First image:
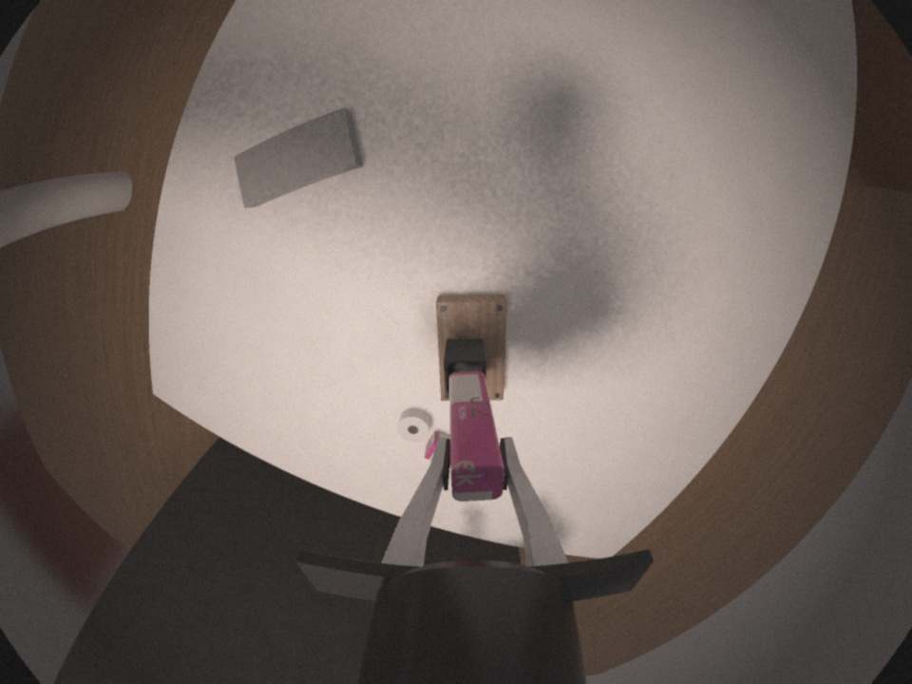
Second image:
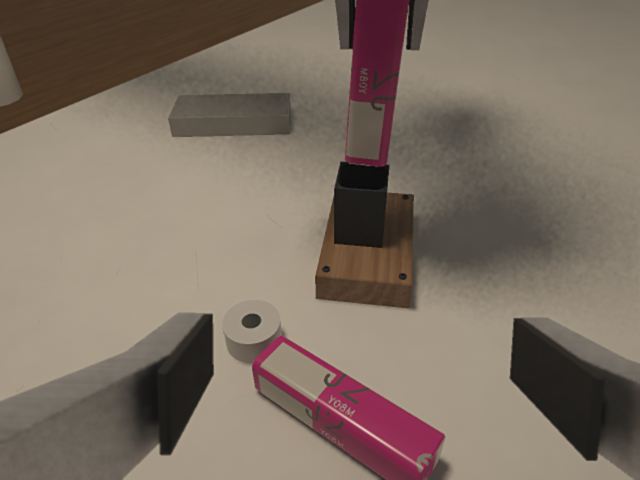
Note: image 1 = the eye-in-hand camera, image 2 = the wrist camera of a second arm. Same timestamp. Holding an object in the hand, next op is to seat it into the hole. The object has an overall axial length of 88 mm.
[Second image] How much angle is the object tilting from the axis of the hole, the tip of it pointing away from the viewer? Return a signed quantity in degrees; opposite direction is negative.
0
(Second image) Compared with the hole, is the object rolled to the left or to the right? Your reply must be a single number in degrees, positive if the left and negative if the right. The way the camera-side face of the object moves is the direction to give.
0
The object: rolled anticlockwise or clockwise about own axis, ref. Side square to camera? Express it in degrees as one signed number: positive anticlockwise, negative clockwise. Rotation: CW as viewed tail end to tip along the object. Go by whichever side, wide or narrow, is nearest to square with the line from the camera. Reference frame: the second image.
-1
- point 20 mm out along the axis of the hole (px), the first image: (465, 395)
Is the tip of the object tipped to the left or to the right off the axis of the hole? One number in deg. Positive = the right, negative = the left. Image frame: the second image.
-3
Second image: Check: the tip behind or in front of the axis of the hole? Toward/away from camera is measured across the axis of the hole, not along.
behind
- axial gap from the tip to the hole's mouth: 13 mm
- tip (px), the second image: (366, 155)
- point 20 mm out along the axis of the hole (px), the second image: (364, 144)
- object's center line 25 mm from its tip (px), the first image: (469, 407)
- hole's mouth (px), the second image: (362, 176)
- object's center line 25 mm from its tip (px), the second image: (371, 113)
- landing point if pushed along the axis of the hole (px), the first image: (467, 377)
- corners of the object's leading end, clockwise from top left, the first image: (450, 372), (483, 371), (483, 399), (451, 401)
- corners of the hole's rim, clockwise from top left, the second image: (342, 162), (387, 165), (385, 190), (336, 187)
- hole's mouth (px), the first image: (465, 379)
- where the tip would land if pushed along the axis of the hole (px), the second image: (365, 174)
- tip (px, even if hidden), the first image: (467, 386)
